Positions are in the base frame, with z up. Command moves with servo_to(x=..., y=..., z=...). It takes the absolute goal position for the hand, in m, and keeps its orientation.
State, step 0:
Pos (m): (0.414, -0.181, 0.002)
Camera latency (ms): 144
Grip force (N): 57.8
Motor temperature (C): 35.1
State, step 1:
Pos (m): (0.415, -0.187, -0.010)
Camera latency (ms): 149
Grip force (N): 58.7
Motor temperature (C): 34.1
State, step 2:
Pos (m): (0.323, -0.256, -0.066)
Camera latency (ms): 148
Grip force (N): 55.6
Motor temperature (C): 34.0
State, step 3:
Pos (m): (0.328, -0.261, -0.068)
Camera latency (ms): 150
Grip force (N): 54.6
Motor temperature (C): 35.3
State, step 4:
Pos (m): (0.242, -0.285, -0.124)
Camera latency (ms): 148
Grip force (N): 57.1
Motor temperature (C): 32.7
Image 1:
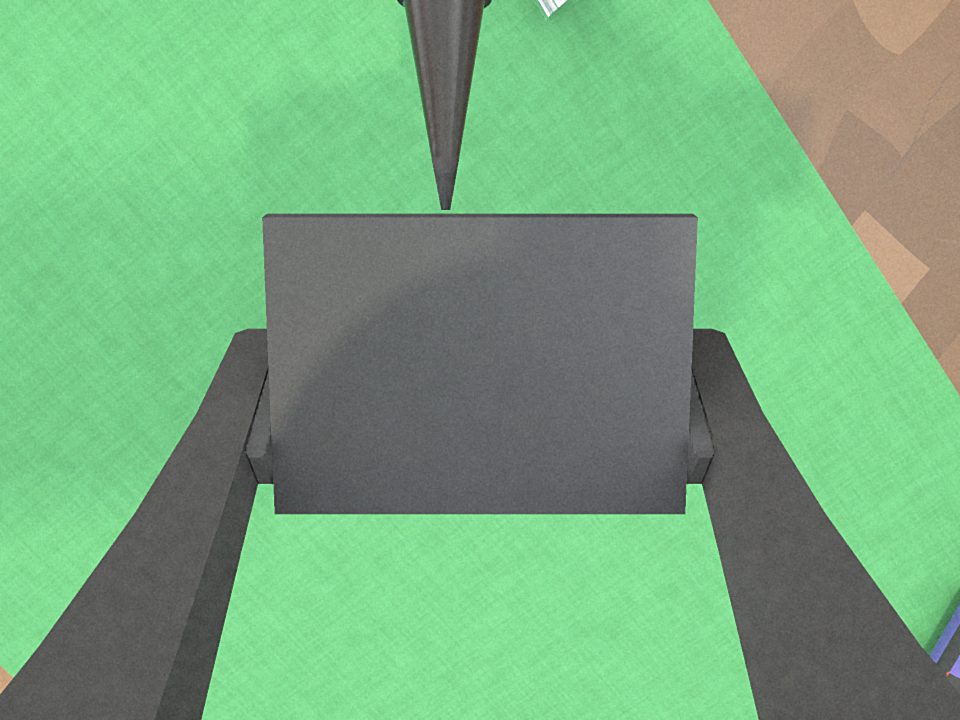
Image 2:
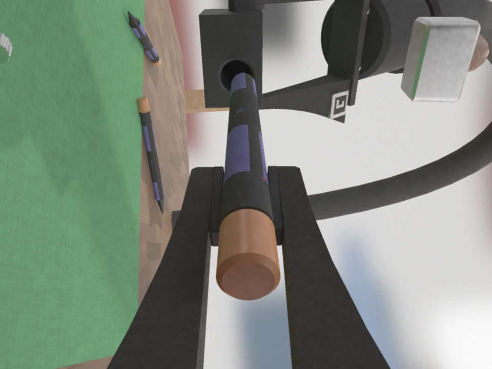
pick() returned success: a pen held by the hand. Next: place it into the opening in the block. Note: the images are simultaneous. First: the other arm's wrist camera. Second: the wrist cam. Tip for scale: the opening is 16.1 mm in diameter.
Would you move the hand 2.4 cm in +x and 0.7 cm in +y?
servo_to(x=0.266, y=-0.278, z=-0.124)
